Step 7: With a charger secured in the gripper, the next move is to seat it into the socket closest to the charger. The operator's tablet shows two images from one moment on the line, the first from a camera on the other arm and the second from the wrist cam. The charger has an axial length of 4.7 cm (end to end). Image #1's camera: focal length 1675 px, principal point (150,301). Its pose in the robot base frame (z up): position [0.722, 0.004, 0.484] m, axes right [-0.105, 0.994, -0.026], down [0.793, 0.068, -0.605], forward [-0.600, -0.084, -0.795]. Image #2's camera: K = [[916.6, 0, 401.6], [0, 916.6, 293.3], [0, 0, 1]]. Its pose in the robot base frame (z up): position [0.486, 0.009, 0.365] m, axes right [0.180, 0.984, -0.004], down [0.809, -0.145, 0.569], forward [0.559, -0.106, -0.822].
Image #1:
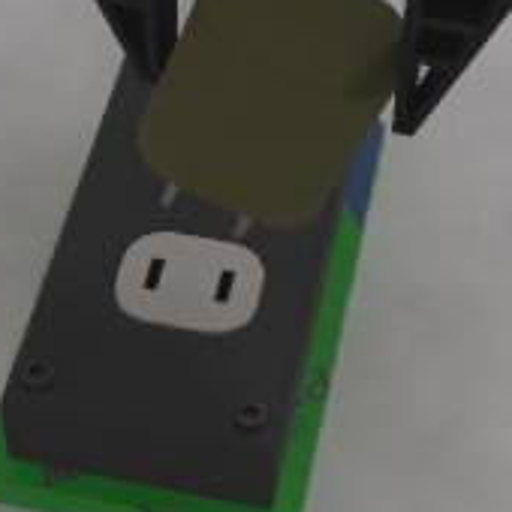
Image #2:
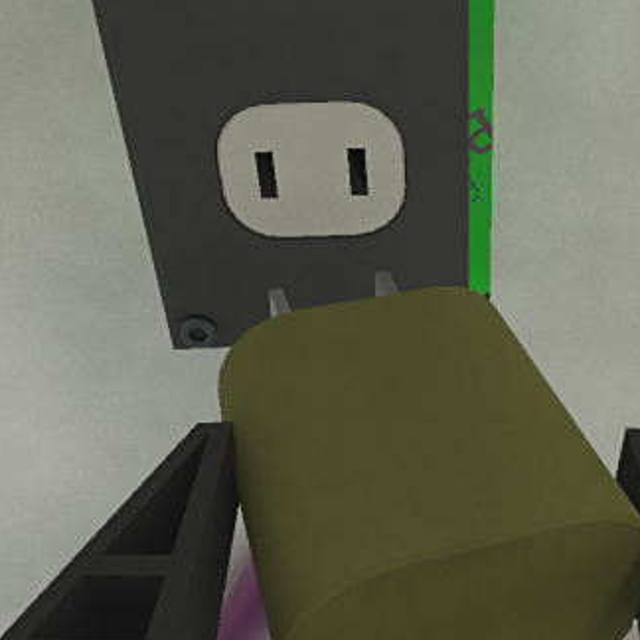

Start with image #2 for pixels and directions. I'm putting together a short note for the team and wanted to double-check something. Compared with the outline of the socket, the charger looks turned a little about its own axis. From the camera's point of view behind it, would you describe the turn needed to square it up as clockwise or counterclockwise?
Counterclockwise
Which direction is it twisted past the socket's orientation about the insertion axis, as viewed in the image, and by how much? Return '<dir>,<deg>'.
clockwise,3.4
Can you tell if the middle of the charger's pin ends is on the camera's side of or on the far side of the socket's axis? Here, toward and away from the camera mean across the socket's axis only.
far side
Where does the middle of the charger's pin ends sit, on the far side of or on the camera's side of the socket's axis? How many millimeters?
far side, 3 mm
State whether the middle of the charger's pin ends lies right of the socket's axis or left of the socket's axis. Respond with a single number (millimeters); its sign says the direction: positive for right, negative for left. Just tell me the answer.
5
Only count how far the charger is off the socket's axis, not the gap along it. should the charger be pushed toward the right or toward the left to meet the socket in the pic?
toward the left
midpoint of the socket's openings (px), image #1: (189,280)
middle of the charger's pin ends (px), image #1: (205,208)
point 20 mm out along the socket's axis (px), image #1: (188,206)
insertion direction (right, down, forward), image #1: [0.03, 0.61, 0.80]
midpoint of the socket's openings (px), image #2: (312,173)
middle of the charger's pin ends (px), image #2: (329,300)
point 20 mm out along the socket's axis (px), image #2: (298,250)
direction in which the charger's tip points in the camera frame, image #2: [-0.31, -0.55, 0.78]
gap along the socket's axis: 25 mm
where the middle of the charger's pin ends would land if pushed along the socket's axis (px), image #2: (341,198)
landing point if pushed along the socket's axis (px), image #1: (205,301)
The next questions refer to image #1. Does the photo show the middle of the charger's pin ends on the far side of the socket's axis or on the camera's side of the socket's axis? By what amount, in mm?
camera's side, 5 mm
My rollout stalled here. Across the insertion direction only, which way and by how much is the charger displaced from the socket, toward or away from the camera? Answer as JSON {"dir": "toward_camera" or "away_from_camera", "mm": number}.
{"dir": "toward_camera", "mm": 5}
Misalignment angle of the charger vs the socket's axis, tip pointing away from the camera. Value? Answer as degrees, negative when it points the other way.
5.3
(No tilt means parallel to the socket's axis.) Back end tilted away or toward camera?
toward
